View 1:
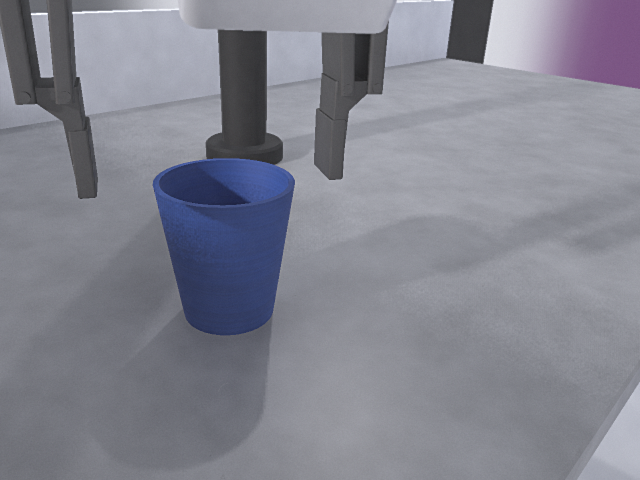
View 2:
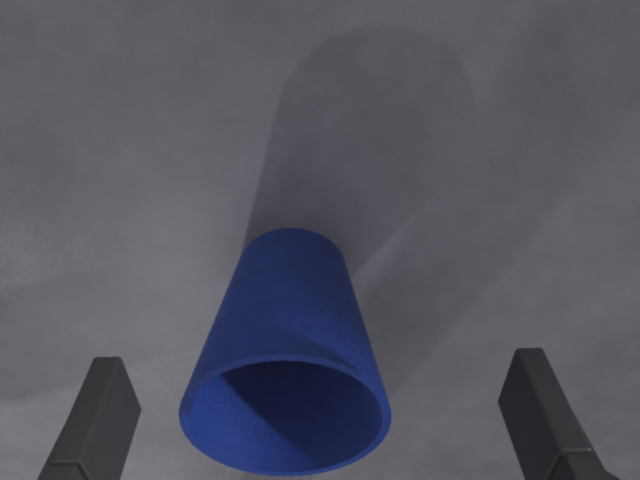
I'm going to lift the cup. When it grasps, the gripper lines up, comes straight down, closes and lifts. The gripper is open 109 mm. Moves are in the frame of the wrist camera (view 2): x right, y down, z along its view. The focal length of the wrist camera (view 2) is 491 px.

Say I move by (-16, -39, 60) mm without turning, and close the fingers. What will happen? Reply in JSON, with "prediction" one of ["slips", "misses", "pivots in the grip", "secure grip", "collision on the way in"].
{"prediction": "slips"}

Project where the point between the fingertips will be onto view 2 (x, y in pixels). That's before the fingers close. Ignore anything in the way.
(282, 245)

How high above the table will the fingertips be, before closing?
43 mm
